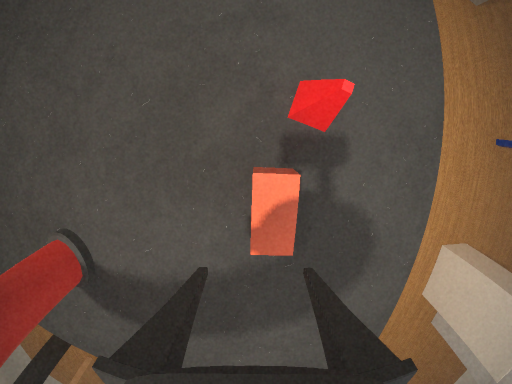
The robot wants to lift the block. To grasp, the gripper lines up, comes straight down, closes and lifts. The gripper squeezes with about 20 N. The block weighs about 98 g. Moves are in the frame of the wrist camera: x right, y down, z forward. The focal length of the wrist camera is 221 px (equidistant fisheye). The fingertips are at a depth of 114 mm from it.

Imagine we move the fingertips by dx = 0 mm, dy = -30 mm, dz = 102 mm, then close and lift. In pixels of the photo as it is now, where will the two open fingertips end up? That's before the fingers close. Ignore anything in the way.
(228, 204) and (281, 205)

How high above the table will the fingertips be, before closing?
5 mm

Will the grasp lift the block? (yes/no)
no
